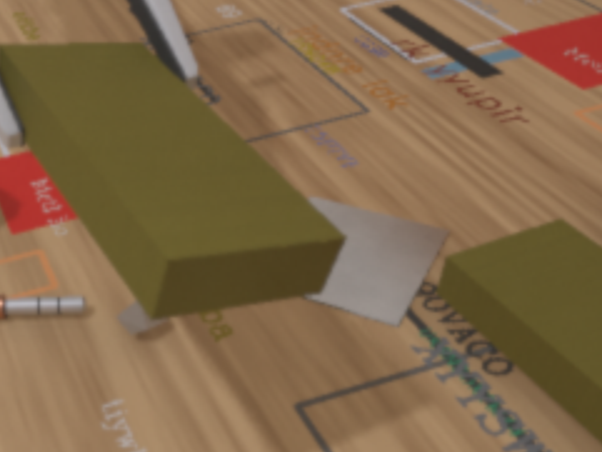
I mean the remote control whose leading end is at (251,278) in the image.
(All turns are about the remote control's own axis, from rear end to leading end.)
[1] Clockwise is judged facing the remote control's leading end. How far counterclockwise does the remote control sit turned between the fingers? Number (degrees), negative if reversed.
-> -16
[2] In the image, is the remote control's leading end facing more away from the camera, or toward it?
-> toward
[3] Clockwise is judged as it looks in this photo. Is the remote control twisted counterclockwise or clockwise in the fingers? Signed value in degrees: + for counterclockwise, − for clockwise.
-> -16
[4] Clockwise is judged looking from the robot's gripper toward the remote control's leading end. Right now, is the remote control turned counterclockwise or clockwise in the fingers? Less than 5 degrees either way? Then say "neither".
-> counterclockwise
